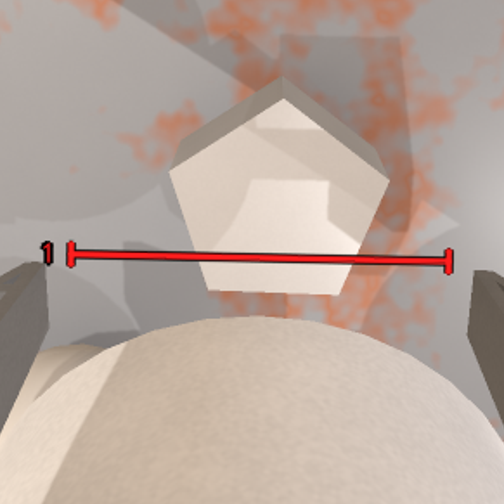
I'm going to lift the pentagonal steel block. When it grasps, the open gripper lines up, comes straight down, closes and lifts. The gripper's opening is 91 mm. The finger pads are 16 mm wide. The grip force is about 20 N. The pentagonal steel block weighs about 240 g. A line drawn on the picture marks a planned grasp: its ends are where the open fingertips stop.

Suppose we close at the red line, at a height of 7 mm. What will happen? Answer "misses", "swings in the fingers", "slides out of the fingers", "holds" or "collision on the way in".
holds
